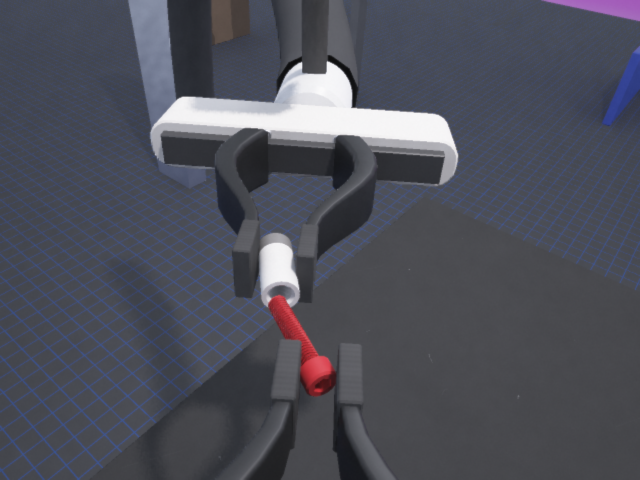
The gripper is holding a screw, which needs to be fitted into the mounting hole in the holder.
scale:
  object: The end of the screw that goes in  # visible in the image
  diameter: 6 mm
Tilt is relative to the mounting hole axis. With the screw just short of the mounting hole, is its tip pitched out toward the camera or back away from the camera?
Out toward the camera

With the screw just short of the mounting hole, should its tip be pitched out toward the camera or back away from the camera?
Back away from the camera

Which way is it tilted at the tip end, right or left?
left

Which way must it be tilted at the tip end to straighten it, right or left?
right

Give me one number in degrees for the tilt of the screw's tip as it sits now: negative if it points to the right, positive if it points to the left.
+17°

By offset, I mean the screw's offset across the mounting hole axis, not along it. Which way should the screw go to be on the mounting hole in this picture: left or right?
right

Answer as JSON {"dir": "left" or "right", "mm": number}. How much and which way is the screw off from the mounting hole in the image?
{"dir": "left", "mm": 1.5}

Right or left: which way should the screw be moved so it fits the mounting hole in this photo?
right

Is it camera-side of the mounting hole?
Yes.
